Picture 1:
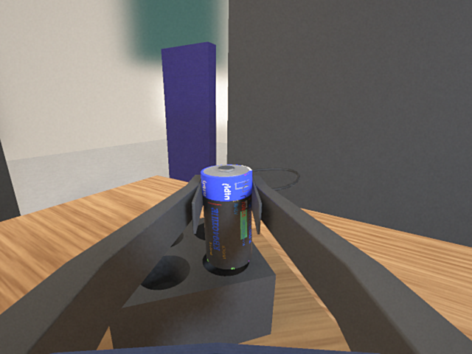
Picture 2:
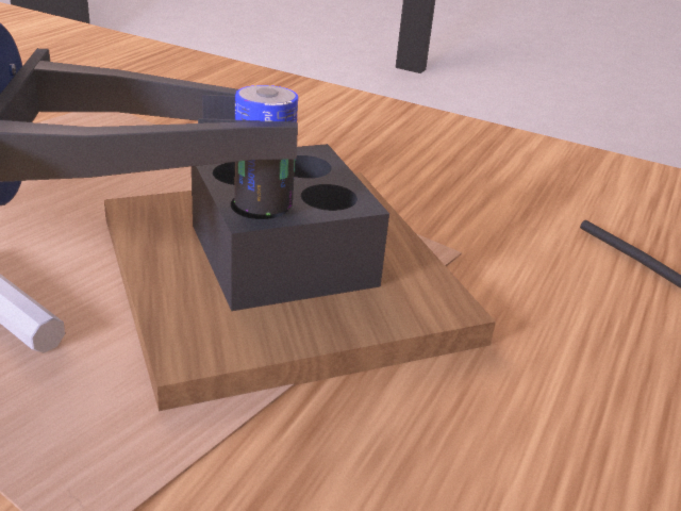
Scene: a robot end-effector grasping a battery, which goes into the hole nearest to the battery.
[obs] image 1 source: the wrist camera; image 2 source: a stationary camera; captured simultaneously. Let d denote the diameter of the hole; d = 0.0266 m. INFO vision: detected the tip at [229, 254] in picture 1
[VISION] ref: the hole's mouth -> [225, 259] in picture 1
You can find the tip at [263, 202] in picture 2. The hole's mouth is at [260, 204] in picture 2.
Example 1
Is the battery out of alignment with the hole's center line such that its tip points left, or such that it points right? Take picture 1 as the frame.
Right
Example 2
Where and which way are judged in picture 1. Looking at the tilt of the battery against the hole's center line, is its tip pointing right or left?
Right
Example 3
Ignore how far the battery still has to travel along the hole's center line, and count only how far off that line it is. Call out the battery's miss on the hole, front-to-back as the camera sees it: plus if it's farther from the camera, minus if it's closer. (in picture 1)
+1.6 mm
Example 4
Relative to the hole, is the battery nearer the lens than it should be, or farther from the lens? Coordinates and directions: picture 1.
Farther
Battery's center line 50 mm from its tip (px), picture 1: [226, 170]
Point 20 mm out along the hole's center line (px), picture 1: [226, 228]
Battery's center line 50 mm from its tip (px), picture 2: [267, 94]
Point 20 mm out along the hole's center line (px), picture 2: [260, 164]
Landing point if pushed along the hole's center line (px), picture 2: [263, 207]
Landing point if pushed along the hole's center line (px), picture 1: [229, 258]
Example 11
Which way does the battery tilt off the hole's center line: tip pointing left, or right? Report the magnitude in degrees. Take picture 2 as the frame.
Left, 0.3°
